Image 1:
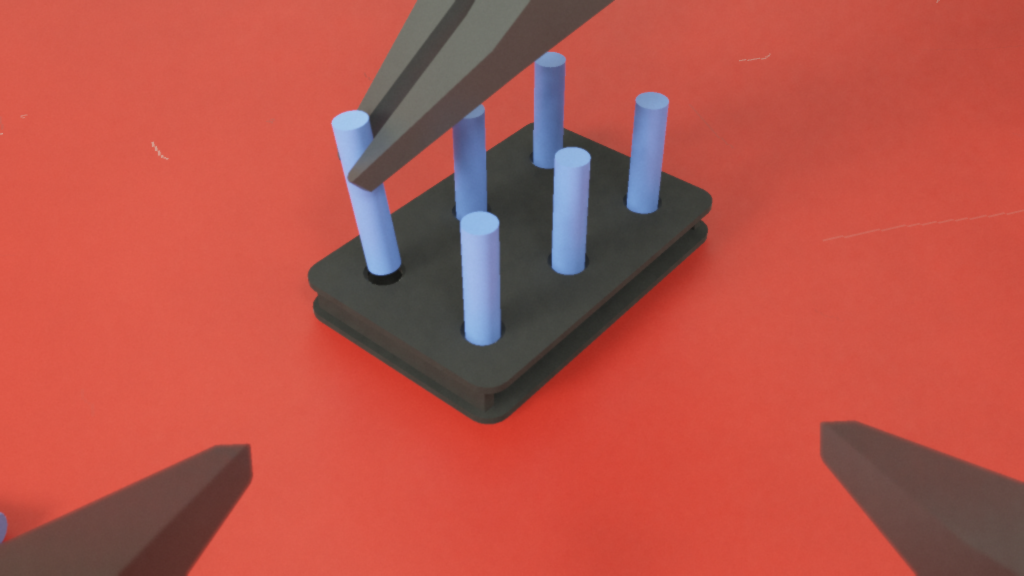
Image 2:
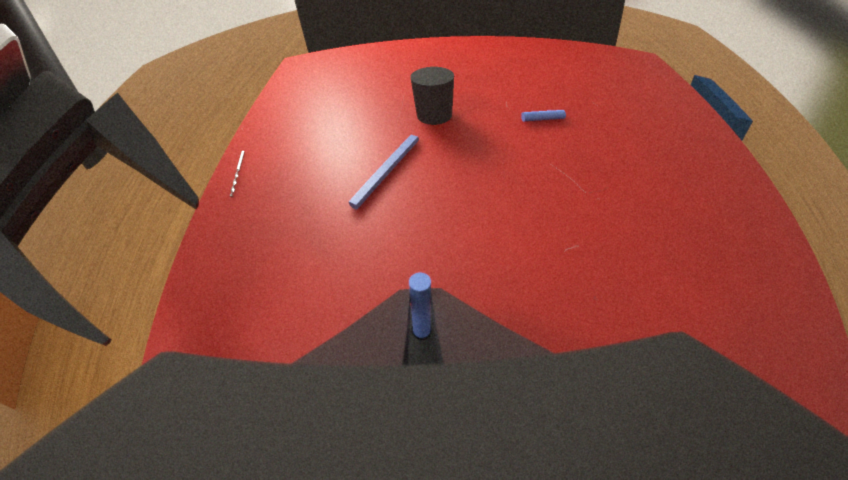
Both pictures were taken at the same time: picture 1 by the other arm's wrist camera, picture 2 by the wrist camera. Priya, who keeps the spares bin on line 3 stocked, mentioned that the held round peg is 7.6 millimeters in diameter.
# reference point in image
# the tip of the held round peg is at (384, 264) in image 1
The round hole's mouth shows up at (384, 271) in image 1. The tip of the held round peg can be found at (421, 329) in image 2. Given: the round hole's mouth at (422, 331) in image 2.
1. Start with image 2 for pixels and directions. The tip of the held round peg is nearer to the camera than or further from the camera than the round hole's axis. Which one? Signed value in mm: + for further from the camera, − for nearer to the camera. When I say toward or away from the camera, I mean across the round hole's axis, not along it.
-0.2
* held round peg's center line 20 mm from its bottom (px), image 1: (367, 192)
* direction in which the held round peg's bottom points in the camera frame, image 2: [0.04, 0.66, 0.75]
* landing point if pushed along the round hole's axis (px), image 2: (422, 331)
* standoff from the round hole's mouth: 2.2 mm

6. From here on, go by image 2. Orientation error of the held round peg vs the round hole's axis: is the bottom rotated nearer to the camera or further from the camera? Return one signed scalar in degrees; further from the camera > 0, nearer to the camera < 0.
-5
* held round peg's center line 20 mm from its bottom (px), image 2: (420, 307)
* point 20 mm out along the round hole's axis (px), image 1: (376, 201)

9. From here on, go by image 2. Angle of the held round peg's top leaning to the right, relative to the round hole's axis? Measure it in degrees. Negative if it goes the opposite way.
3

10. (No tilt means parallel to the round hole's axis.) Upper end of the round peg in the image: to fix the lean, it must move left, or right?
left
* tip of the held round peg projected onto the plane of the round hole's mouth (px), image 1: (385, 271)
